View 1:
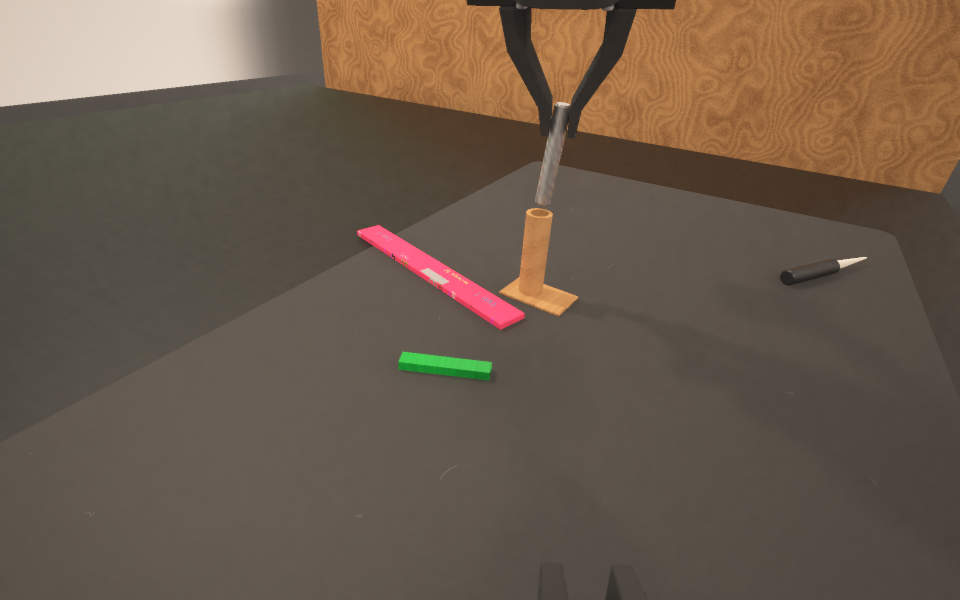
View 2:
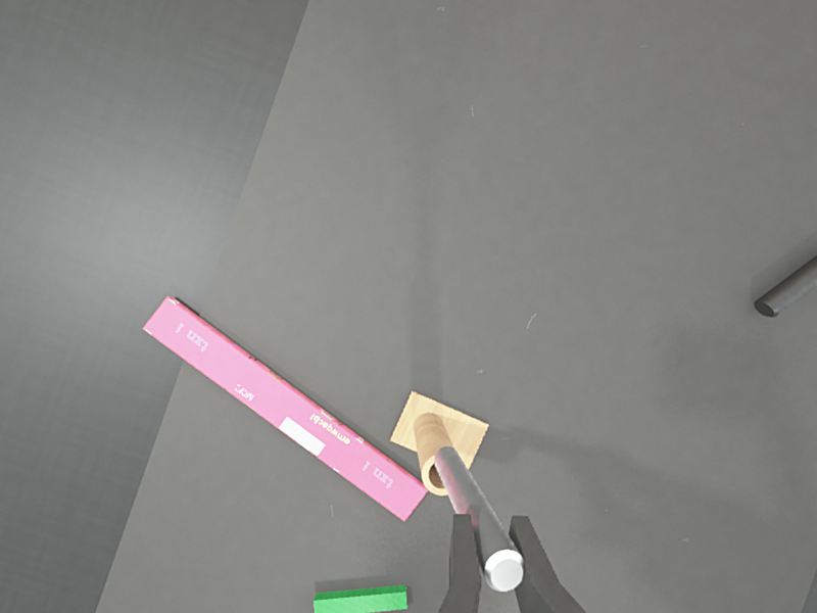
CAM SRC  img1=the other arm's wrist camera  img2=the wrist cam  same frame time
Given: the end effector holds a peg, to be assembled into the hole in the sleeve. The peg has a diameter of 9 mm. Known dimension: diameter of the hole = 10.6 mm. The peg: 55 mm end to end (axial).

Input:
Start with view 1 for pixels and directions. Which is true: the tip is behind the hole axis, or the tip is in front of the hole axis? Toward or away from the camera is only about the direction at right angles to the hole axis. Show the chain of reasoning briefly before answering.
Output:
View 1: tip at x=542, y=203, hole at x=539, y=213
View 2: tip at x=445, y=457, hole at x=442, y=474
Let g be the gap along the axis, d the offset away from view 1's camera, and s the offset to the right in view 1
s ≈ 0.9 mm
In view 1 it looks 5.7 mm out along the axis: 0.93 g + 0.36 d = 5.7
In view 2 it looks -4.8 mm out along the axis: 0.43 g - 0.87 d + 0.23 s = -4.8
Solving: g = 3.3 mm, d = 7.4 mm
Final answer: behind

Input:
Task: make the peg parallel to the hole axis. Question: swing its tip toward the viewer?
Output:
yes

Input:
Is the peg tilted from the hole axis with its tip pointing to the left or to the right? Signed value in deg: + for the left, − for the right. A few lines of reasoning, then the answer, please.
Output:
Tip at x=542, y=203
50 mm back along its center line: x=561, y=114
If it were straight, that would be at x=553, y=112
The difference has a component of 8.1 px to the right
At about 1.93 px/mm, that's 8.1 / 1.93 = 4.2 mm
Its rear end leans asin(4.2 / 50) = 5° that way, so its tip points to the left
Final answer: 5

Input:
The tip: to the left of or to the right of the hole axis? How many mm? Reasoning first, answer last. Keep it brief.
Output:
Tip at x=542, y=203, hole at x=539, y=213
Gap along the axis ≈ 3.3 mm
Pushed straight in, it lands at x=541, y=208
Its miss has a component of 1.6 px to the right
Scale that way ≈ 1.75 px/mm
Offset = 1.6 / 1.75 = 0.9 mm
Final answer: 0.9 mm right

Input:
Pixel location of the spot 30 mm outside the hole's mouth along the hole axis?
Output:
x=545, y=160

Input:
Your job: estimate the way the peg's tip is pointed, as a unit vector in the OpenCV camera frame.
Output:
[-0.13, 0.82, 0.56]

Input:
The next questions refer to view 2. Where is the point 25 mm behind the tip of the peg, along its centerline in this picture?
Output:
x=466, y=496

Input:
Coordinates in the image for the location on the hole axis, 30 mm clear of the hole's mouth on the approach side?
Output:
x=457, y=522

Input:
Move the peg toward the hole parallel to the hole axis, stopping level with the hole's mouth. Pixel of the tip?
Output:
x=444, y=454

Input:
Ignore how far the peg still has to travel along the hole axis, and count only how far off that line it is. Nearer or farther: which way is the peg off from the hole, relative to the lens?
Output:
Nearer

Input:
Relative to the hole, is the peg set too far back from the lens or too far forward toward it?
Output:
Too far forward toward the lens, 6.8 mm.
